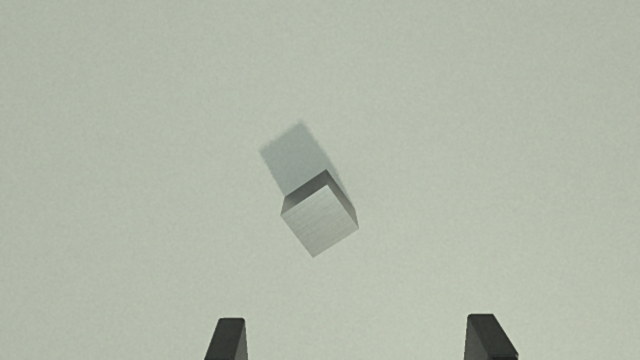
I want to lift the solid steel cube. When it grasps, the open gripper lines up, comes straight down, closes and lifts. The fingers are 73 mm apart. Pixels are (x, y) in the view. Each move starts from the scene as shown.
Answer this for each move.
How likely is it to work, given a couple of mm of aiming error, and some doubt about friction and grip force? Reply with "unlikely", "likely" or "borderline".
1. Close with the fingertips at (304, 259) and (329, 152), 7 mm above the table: likely
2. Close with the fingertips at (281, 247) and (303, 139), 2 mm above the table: unlikely
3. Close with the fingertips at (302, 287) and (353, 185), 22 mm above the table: likely
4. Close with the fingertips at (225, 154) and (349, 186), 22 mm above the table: unlikely
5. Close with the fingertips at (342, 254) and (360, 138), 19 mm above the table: unlikely
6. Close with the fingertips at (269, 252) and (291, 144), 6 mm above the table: unlikely
